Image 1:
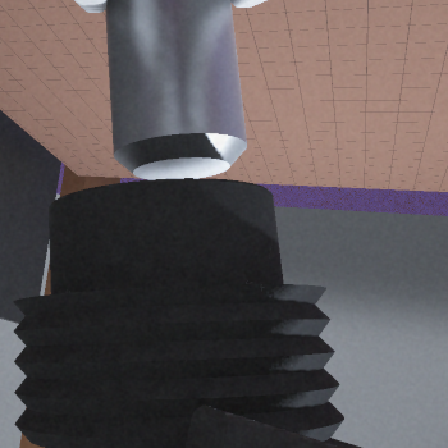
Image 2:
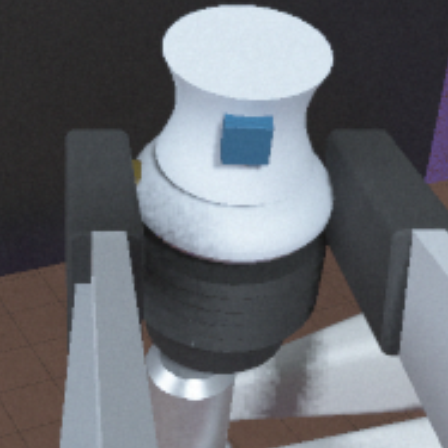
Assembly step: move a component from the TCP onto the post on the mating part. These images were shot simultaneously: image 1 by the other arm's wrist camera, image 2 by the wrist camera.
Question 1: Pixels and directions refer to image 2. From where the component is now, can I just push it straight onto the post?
Not yet. Shift the component 3.0 mm to the left and 4.0 mm nearer to the camera. Then slide it straight on.
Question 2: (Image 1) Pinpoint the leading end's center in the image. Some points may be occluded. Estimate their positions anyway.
(158, 202)
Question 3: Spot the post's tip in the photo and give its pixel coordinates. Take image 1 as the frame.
(181, 169)
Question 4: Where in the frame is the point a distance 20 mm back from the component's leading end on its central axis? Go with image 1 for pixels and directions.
(173, 411)
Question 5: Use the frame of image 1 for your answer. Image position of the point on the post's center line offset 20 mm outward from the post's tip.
(197, 361)
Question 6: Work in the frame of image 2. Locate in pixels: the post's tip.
(192, 355)
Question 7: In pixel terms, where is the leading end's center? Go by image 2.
(215, 320)
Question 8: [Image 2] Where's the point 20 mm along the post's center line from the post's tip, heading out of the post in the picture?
(201, 264)
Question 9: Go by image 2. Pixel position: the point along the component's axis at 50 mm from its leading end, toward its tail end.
(245, 61)
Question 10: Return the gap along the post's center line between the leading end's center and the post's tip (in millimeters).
4.2 mm
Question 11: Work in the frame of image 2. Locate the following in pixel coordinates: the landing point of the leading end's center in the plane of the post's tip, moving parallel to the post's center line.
(213, 339)
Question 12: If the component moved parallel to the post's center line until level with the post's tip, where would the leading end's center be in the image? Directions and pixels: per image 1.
(155, 162)
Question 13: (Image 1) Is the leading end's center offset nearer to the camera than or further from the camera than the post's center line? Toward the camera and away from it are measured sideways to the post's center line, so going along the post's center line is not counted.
Nearer
